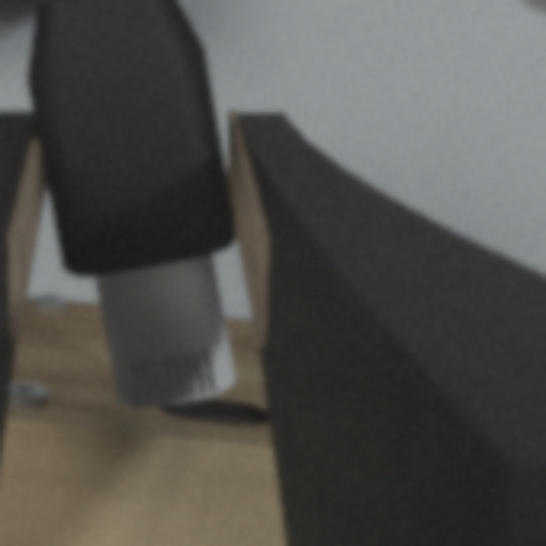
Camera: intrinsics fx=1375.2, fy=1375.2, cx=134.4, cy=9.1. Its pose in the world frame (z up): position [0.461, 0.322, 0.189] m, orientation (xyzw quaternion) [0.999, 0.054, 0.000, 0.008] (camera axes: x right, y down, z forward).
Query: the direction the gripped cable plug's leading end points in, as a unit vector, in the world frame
[0.29, -0.96, -0.06]
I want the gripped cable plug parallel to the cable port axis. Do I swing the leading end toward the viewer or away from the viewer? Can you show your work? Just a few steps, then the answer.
If it were straight, the gripped cable plug would be seen about 74° from end-on
It's seen about 70° from end-on
Its back end leans 74 - 70 = 4° toward the viewer, so its leading end points away from the viewer
=> toward
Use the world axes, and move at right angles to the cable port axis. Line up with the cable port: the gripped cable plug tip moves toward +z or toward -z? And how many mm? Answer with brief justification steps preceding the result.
Move to the right ≈ 3.5 mm, along [1.00, 0.00, 0.08]
Move away from the viewer ≈ 6.9 mm, along [0.08, 0.00, -1.00]
z: 3.5 × 0.08 + 6.9 × -1.0 = -6.6 mm
=> -z, 6.6 mm
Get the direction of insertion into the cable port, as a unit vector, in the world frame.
[0.00, -1.00, 0.00]
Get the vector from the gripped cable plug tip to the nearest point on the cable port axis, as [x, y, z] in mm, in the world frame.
[4.0, 0.0, -6.6]
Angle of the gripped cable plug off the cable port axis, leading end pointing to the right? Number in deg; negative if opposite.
+16
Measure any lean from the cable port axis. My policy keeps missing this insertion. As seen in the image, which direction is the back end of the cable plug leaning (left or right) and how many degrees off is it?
Left, 16 degrees
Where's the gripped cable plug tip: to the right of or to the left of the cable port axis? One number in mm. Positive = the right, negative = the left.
-3.5
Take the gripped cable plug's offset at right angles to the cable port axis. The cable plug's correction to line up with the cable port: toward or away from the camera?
Away
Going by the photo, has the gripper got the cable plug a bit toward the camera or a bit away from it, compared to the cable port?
A bit toward the camera, 6.9 mm.
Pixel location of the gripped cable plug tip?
(176, 389)
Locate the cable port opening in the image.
(215, 410)
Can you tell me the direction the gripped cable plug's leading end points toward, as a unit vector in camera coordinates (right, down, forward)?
[0.18, 0.98, 0.07]
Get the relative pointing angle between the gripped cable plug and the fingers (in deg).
97 degrees
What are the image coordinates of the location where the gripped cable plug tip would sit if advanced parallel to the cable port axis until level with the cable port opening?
(172, 429)
